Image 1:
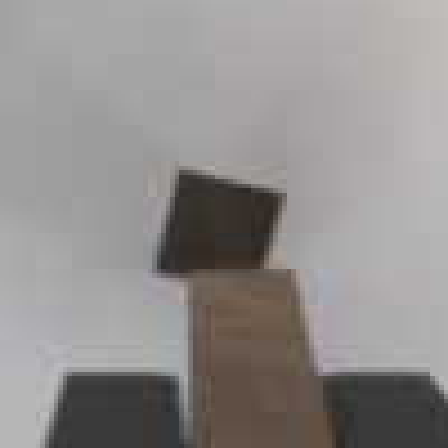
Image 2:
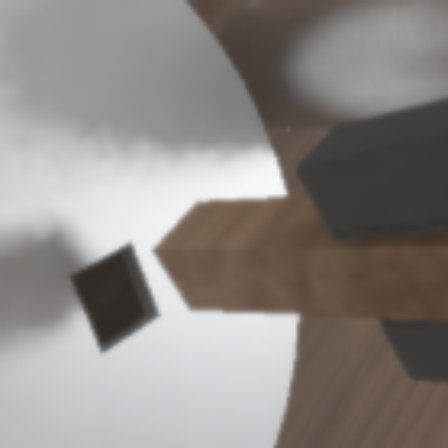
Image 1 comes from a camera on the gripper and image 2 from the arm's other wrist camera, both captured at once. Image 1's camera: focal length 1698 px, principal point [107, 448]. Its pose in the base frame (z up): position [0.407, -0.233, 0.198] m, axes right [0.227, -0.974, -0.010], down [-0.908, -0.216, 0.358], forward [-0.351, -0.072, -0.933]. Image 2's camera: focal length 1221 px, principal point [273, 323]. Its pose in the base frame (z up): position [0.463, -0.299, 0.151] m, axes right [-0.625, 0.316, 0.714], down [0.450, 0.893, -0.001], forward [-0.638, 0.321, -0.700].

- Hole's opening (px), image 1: [219, 234]
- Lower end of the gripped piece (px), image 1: [242, 320]
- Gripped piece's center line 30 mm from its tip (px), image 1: [251, 415]
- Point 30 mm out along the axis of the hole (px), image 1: [235, 310]
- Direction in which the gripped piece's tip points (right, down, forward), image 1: [0.05, -0.35, 0.94]
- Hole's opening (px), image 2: [116, 296]
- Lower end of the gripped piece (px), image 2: [193, 255]
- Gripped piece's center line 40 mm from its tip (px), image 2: [430, 253]
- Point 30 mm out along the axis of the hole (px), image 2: [266, 293]
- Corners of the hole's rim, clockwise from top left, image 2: [69, 276], [131, 240], [161, 316], [101, 355]
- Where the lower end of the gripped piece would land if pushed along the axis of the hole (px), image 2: [136, 258]
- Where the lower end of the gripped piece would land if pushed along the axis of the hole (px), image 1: [235, 289]

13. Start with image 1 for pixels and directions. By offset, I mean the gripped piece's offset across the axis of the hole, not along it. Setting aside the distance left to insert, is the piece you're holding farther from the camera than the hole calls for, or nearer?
Farther

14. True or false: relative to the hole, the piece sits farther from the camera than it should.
True

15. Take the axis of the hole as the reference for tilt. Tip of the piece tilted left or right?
Right

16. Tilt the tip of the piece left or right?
Left

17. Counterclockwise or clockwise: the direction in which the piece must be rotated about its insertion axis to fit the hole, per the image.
clockwise

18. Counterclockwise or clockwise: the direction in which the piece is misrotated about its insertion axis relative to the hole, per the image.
counterclockwise

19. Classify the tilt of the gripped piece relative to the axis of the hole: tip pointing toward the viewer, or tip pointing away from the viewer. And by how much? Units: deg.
Away, 1.0 deg

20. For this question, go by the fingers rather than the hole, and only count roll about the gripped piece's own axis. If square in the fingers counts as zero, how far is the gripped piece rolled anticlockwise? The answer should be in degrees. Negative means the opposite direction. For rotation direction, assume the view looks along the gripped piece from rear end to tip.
2.0

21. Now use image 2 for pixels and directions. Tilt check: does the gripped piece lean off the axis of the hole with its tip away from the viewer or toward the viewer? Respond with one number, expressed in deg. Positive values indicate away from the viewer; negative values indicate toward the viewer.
-0.9
